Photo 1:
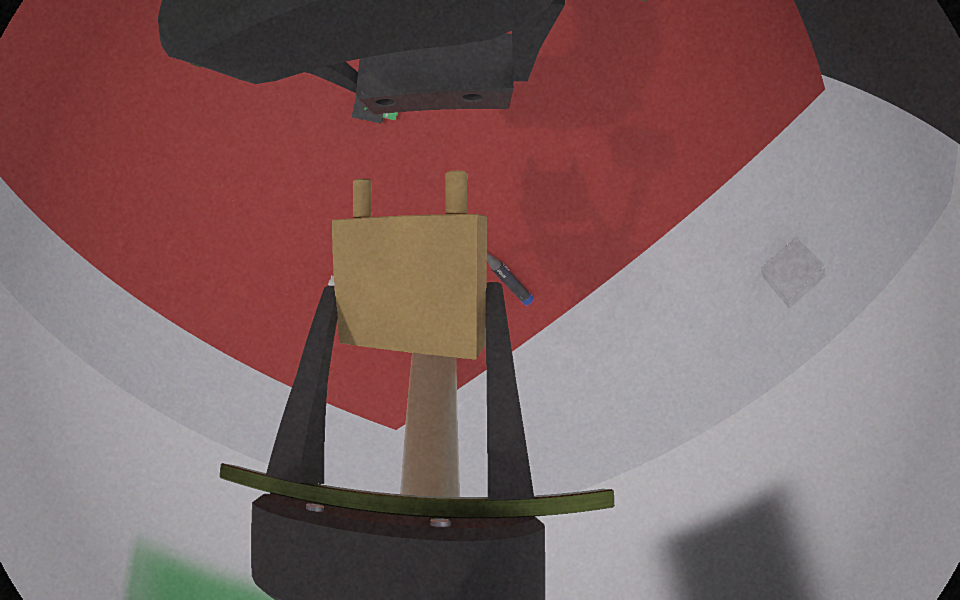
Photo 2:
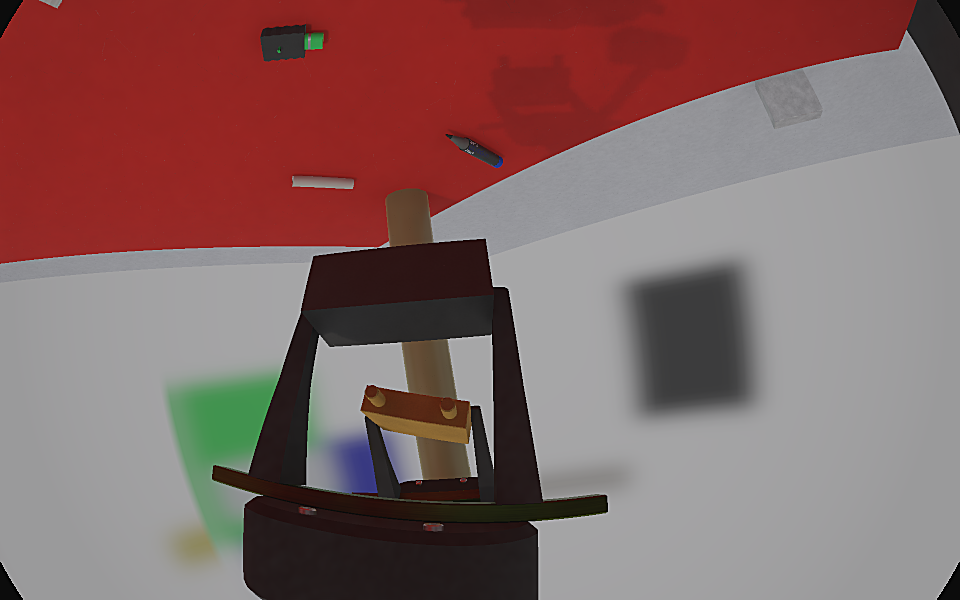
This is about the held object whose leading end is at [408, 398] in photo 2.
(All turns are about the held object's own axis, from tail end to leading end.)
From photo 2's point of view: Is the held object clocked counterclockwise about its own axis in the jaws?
No
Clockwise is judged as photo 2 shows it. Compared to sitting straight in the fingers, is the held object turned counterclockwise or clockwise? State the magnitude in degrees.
12.8° clockwise
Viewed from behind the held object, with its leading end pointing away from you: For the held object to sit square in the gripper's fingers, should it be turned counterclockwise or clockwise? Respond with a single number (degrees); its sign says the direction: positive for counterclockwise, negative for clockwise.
-12.8
